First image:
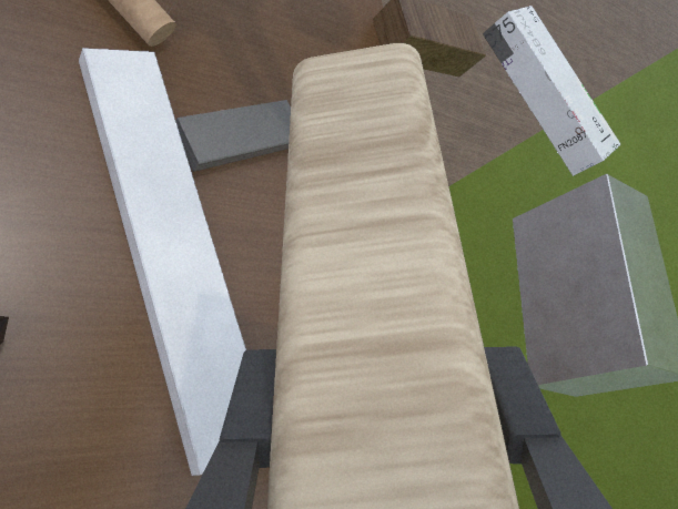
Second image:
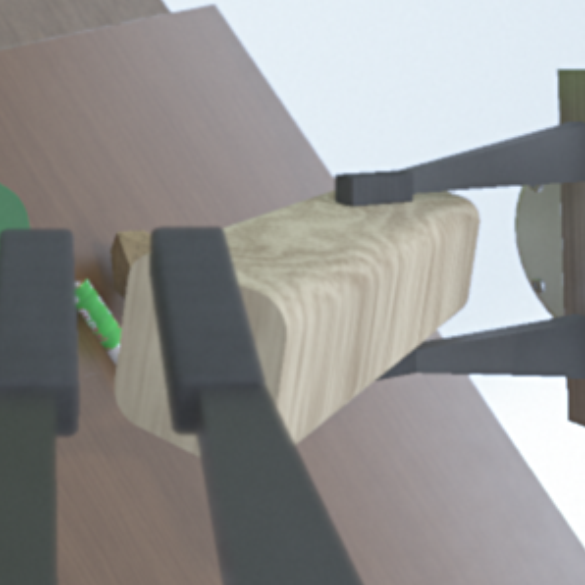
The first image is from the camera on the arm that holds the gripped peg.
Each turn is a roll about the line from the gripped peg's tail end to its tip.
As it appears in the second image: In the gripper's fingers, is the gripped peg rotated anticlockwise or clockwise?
Clockwise
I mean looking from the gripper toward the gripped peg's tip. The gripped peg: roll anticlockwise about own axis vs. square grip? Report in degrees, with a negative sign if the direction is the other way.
10
